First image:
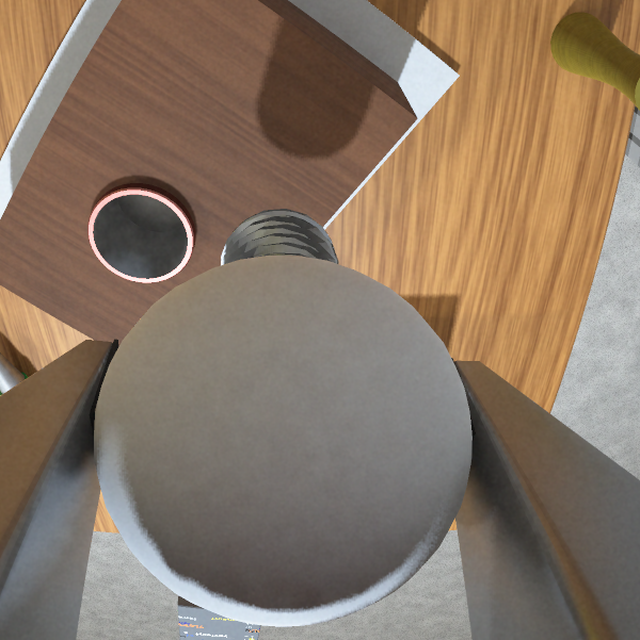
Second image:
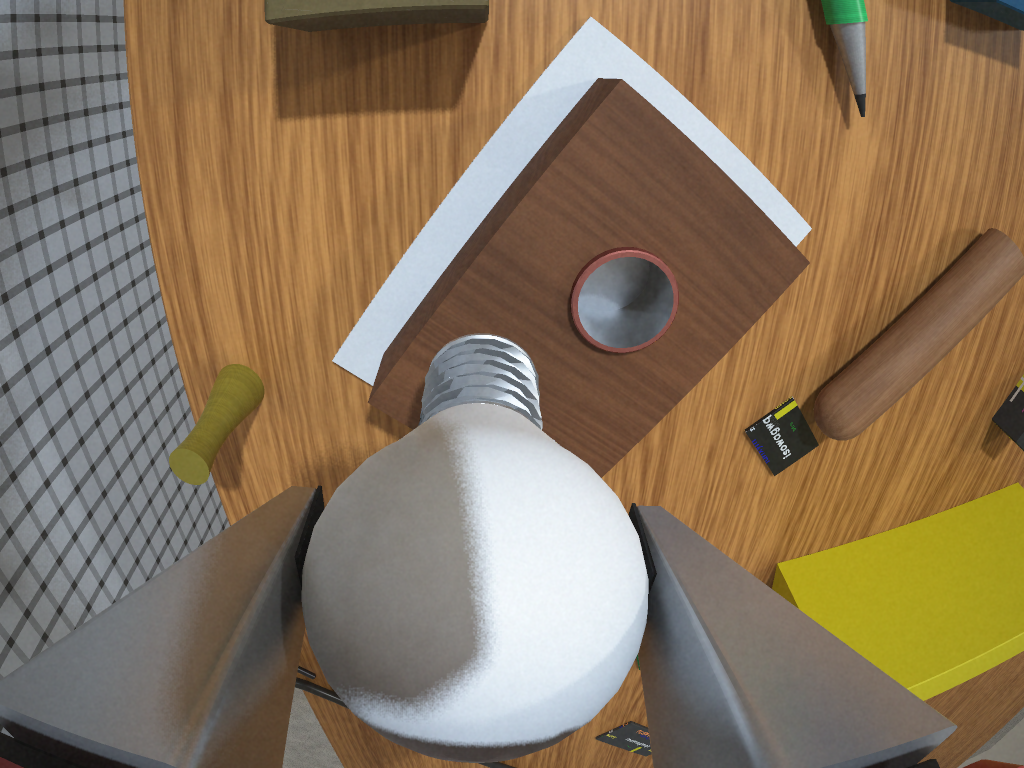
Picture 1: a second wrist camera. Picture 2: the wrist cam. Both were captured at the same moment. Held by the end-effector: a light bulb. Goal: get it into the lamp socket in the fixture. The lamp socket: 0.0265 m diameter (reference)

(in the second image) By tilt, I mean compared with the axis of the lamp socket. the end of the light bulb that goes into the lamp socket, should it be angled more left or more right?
left
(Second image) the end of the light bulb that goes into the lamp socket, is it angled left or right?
right
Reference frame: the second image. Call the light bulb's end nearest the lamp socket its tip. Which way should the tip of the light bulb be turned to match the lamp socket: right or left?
Left
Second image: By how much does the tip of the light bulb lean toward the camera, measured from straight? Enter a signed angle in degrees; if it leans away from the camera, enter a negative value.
5°
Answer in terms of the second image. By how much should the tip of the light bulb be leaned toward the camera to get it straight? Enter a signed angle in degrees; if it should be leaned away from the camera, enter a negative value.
-5°
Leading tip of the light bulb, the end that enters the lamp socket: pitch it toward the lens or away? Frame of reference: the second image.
Away
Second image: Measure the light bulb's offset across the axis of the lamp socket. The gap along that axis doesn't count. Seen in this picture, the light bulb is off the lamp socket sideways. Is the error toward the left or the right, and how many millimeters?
Toward the left, 39.2 mm
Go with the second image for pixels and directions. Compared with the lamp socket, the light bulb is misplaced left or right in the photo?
Left
